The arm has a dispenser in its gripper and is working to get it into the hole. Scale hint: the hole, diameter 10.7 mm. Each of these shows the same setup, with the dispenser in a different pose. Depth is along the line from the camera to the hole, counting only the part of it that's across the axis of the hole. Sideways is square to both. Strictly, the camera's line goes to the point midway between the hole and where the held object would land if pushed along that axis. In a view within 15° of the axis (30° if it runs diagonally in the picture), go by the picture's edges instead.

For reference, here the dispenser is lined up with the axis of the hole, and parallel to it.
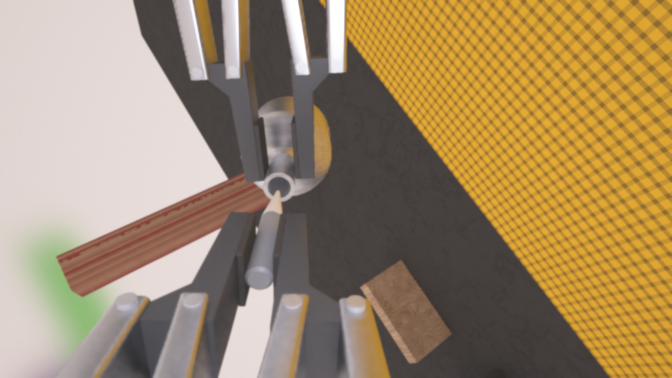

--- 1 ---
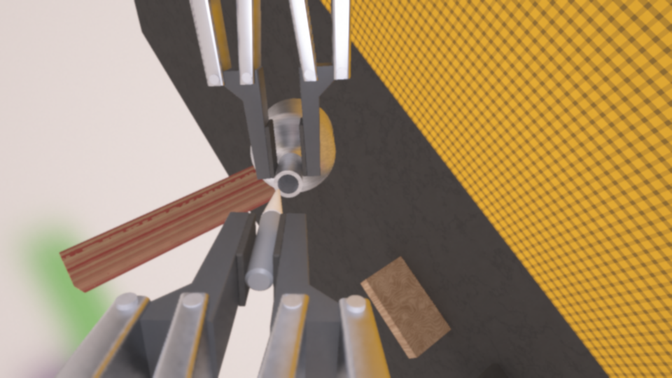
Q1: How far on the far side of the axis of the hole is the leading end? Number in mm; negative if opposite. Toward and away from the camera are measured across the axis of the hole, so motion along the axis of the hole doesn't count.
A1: -5
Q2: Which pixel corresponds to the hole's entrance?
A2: [288, 184]

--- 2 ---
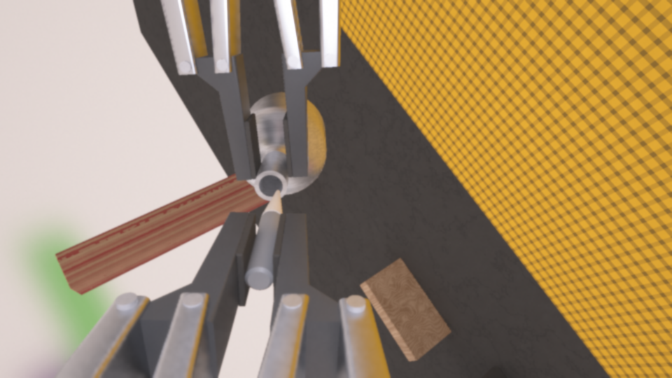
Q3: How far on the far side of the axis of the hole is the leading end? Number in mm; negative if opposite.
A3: +2
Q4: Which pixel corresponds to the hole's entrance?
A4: [270, 186]

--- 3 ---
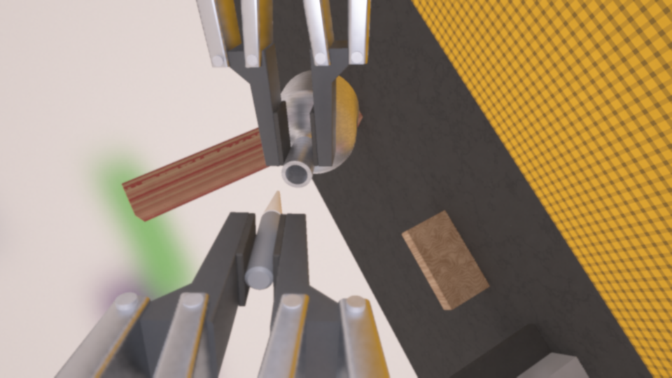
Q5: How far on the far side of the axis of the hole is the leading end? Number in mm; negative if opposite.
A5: +4
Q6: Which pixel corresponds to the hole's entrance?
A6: [296, 174]

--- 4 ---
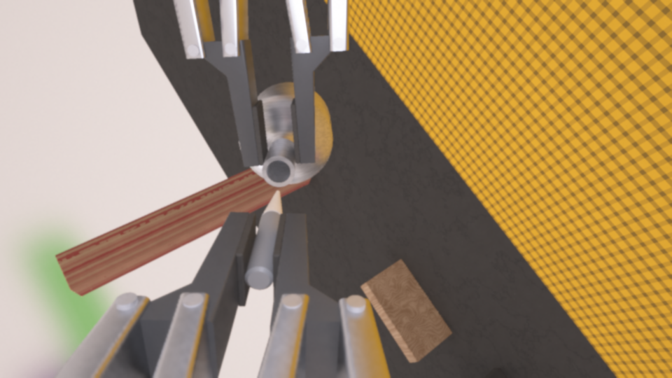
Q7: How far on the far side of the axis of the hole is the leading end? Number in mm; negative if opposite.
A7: +9
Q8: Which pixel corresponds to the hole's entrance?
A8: [278, 171]

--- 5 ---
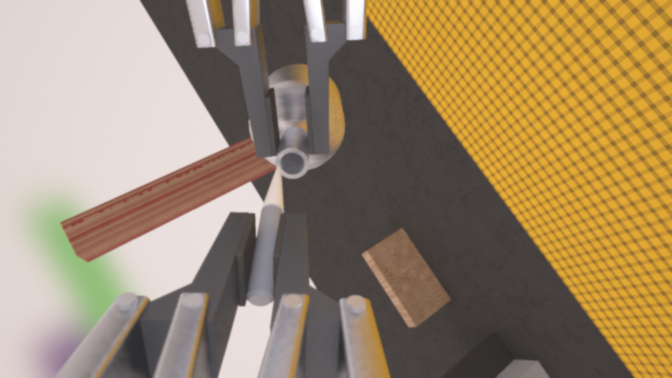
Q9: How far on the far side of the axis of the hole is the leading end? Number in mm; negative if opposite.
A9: +2
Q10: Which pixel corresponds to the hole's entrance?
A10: [292, 163]

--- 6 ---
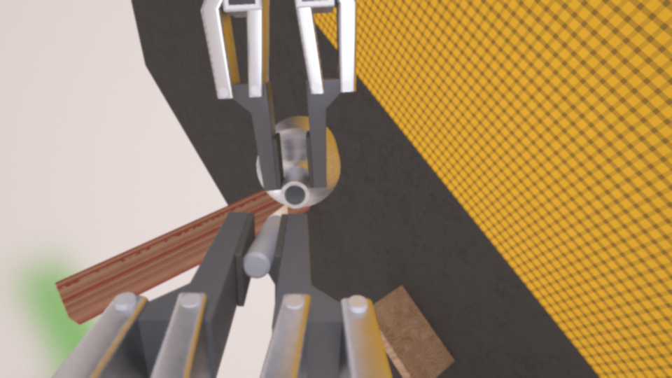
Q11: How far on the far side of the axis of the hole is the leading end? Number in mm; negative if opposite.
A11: -2
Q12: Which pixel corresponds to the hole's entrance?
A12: [294, 195]

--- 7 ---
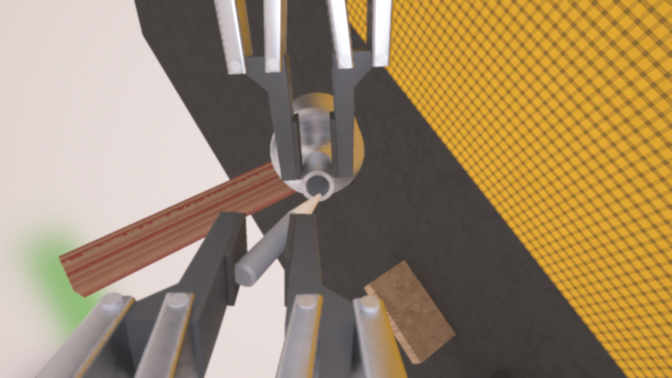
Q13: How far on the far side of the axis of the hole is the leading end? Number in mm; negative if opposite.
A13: +4
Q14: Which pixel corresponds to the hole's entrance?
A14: [317, 186]
